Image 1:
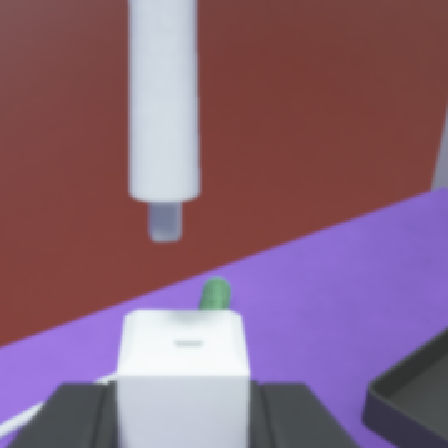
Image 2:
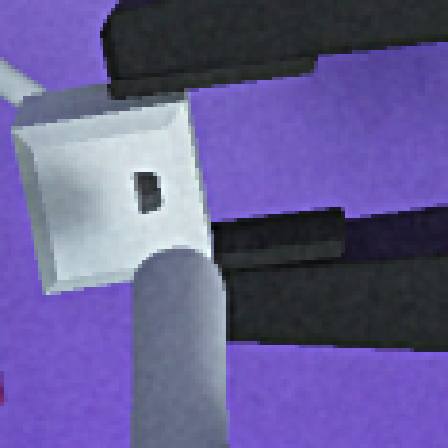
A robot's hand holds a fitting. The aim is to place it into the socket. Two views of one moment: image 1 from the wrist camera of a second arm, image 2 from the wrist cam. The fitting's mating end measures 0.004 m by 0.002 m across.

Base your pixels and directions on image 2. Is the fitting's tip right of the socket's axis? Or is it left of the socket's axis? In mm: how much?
3 mm right
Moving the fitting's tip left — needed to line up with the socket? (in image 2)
yes
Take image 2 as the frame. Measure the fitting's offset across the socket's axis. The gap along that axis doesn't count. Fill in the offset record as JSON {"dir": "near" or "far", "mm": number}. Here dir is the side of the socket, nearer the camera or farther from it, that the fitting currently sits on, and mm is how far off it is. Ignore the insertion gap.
{"dir": "far", "mm": 2}
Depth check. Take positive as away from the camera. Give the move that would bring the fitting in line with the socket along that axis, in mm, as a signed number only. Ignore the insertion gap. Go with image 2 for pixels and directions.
-2
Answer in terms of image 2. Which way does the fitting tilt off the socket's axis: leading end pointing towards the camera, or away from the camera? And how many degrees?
0°
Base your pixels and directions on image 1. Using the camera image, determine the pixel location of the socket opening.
(188, 344)
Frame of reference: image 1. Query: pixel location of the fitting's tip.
(165, 238)
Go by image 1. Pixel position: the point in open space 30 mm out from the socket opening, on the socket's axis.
(189, 130)
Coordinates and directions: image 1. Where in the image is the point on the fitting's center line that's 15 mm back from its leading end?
(163, 122)
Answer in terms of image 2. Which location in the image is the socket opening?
(147, 192)
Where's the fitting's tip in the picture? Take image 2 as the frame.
(178, 270)
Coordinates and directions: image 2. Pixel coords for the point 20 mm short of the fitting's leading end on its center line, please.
(178, 350)
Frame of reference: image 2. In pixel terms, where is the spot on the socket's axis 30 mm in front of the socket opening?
(141, 293)
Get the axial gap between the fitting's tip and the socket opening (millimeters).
17
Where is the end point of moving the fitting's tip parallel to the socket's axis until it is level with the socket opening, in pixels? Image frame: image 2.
(178, 216)
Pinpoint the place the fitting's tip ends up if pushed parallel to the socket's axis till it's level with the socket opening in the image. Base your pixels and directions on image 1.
(166, 353)
